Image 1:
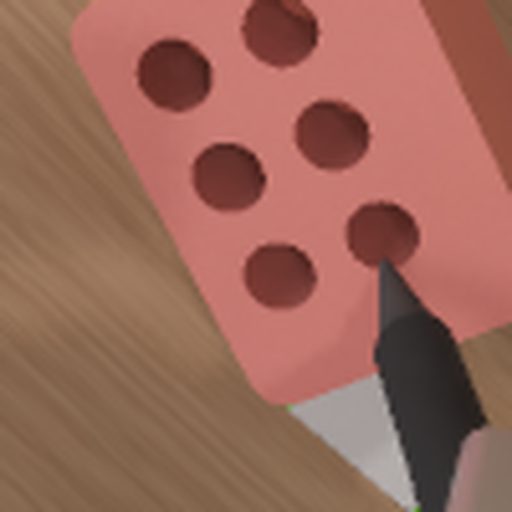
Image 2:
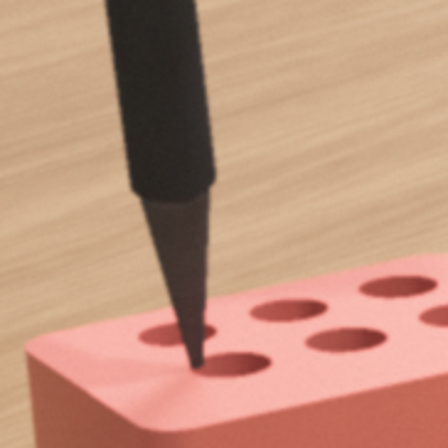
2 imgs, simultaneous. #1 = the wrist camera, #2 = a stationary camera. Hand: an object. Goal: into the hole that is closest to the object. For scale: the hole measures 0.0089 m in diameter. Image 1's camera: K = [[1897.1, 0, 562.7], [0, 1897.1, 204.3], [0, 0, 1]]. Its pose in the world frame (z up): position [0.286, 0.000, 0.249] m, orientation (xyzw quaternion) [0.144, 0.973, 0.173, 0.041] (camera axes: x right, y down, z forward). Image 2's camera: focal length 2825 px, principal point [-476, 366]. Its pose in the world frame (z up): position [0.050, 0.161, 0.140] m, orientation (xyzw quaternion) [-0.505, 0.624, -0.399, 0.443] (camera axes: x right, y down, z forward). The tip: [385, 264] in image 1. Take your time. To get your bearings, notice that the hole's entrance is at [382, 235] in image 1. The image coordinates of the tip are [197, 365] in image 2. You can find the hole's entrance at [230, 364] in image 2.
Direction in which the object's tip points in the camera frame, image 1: [-0.22, -0.37, 0.90]
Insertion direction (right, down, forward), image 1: [0.03, -0.35, 0.94]
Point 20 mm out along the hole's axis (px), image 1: [360, 302]
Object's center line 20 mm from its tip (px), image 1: [410, 337]
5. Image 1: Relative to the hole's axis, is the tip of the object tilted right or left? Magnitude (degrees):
15° left
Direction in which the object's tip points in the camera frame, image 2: [0.23, 0.83, 0.51]
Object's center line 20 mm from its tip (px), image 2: [176, 207]
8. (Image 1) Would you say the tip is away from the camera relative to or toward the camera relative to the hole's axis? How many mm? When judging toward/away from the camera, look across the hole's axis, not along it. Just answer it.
3.3 mm away
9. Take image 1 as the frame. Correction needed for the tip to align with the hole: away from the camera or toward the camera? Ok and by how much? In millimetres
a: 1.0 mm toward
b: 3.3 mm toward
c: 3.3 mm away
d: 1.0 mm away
b
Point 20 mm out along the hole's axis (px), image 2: [215, 187]
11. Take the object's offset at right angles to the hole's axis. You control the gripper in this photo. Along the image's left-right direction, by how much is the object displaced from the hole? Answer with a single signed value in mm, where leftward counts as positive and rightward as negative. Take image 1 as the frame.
-1.3 mm
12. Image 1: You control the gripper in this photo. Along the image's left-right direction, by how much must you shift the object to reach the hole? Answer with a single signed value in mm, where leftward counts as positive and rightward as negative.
+1.3 mm
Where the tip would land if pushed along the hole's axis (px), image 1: [385, 263]
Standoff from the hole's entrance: 0.3 mm
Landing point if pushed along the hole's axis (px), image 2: [197, 368]
